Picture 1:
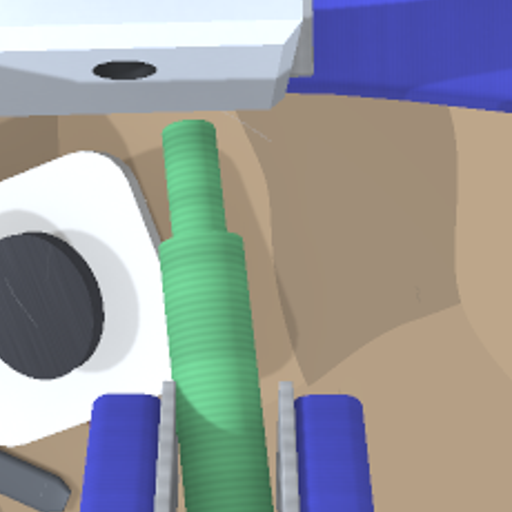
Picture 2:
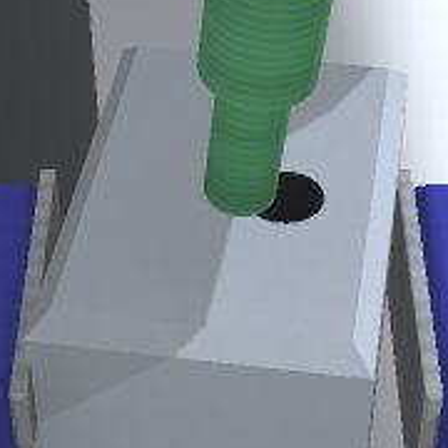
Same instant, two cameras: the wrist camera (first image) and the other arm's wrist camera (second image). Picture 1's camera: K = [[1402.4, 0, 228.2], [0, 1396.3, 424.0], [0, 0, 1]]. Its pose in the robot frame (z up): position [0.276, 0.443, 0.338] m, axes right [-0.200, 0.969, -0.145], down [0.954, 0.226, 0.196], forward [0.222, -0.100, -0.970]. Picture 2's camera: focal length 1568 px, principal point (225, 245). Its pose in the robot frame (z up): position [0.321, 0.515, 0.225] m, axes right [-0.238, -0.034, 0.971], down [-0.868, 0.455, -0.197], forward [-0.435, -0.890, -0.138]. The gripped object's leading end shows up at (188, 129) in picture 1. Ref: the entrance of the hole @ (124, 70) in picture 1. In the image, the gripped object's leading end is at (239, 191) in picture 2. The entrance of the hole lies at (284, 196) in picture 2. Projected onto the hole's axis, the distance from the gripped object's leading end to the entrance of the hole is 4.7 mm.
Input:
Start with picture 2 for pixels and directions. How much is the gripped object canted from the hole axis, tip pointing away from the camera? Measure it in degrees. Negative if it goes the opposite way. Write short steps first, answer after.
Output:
Tip at (239, 191)
10 mm back along its center line: (256, 77)
If it were straight, that would be at (239, 68)
The difference has a component of 8.0 px towards the camera
At about 9.64 px/mm, that's 8.0 / 9.64 = 0.8 mm
Its back end leans asin(0.8 / 10) = 5° that way, so its tip points away from the camera
Answer: 5
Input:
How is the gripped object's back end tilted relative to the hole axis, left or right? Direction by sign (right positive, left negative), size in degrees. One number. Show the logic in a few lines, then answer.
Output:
Tip at (239, 191)
10 mm back along its center line: (256, 77)
If it were straight, that would be at (239, 68)
The difference has a component of 16.9 px right
At about 16.26 px/mm, that's 16.9 / 16.26 = 1.0 mm
Its back end leans asin(1.0 / 10) = 6° that way, so its tip points left
Answer: 6
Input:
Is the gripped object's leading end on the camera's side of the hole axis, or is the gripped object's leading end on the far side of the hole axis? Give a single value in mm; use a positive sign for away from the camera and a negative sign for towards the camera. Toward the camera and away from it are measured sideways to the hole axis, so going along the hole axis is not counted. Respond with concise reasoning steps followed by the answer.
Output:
Picture 2: tip at (239, 191), hole at (284, 196)
Picture 1: tip at (188, 129), hole at (124, 70)
Let g be the gap along the axis, d the offset away from picture 2's camera, and s the offset to the right in picture 2
s ≈ -3.1 mm
In picture 2 it looks 0.2 mm out along the axis: 0.76 g + 0.65 d + 0.01 s = 0.2
In picture 1 it looks 5.5 mm across the axis (right is positive): -0.99 d - 0.16 s = 5.5
Solving: g = 4.6 mm, d = -5.1 mm
Answer: -5.1
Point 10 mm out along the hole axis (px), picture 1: (128, 183)
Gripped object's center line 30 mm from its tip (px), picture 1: (224, 460)
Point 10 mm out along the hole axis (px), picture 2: (288, 81)
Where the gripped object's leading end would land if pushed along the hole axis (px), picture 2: (239, 244)
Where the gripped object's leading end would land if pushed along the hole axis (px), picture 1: (186, 77)
